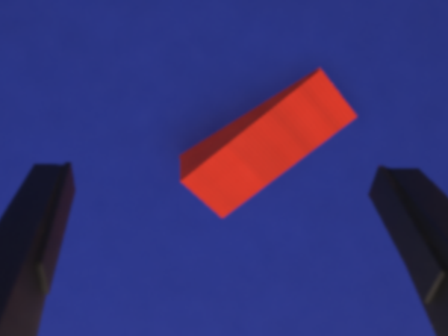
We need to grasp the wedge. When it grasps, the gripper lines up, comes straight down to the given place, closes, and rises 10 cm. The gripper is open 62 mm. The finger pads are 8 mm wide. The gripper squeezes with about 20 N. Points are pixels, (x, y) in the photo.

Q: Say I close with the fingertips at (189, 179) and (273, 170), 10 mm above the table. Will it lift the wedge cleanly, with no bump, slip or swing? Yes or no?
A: No
